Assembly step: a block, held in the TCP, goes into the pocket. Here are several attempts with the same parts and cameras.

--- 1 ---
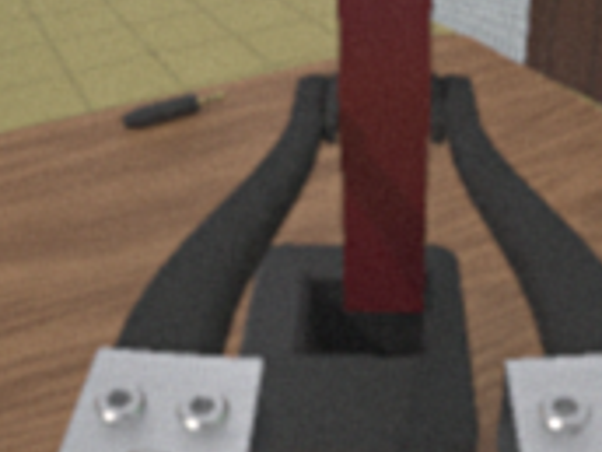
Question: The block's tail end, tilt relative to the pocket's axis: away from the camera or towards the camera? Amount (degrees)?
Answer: 0°

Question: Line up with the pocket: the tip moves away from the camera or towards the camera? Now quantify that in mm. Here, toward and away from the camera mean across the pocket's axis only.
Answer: 5 mm towards

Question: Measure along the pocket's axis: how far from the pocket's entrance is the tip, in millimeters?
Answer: 1 mm

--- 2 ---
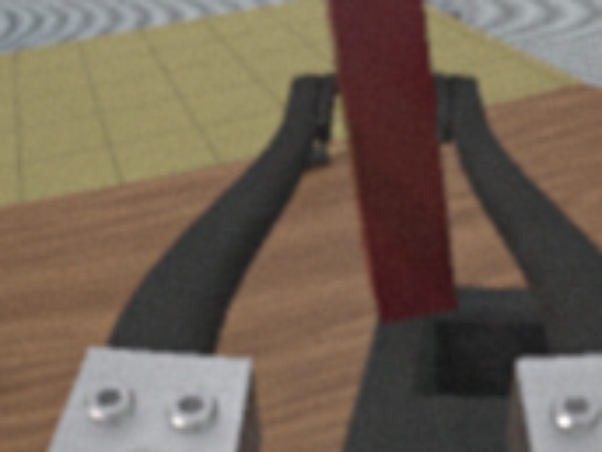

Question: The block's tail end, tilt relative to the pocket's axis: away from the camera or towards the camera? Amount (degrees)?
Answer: 0°

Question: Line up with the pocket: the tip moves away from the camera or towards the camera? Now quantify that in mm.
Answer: 8 mm towards

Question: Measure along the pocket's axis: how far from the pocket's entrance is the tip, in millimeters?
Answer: 8 mm

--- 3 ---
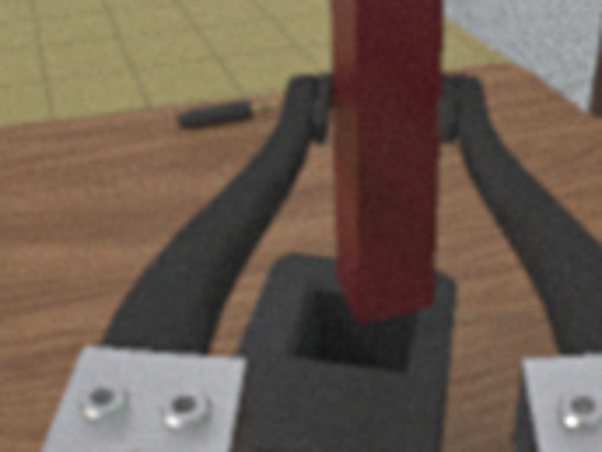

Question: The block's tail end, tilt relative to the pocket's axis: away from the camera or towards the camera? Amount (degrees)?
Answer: 2° away

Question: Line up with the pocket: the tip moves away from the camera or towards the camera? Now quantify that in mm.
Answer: 5 mm away

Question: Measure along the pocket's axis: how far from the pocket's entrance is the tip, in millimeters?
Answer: 12 mm

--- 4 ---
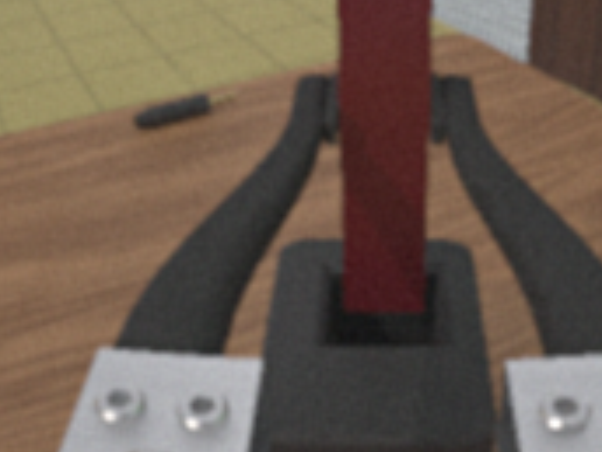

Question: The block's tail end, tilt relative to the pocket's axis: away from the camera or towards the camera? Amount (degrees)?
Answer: 0°

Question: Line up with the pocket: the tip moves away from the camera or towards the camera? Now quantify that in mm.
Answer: 0 mm

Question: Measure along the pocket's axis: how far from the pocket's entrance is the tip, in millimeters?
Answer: 4 mm

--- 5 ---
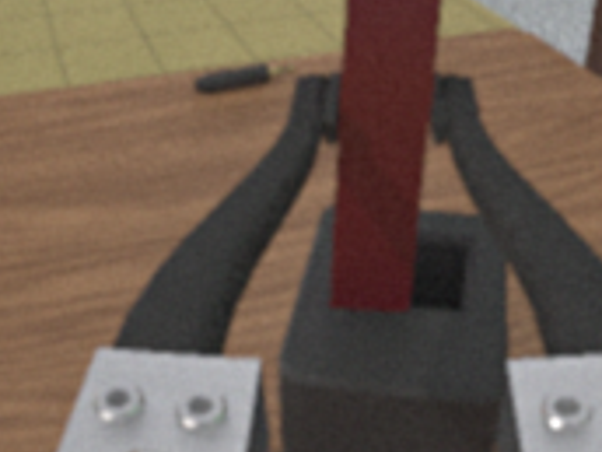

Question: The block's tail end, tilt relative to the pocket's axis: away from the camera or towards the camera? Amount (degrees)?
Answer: 0°

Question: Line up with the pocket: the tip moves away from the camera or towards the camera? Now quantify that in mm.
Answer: 12 mm away

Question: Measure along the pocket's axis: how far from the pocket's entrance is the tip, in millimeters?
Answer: 3 mm

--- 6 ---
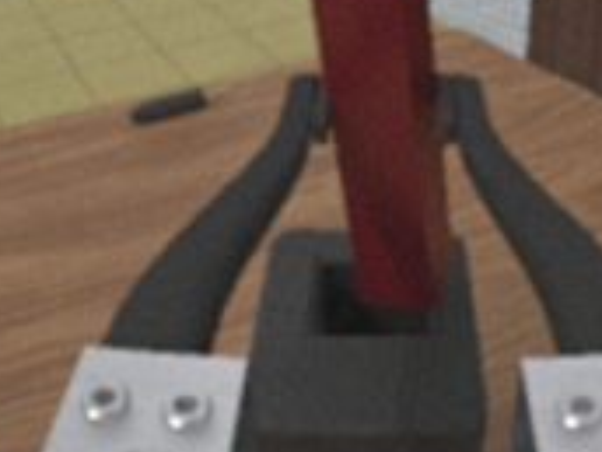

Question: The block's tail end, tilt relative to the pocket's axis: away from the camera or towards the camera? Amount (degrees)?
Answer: 2° towards

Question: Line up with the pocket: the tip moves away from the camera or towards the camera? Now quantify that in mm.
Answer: 1 mm towards

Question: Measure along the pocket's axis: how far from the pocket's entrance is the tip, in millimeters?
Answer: 1 mm
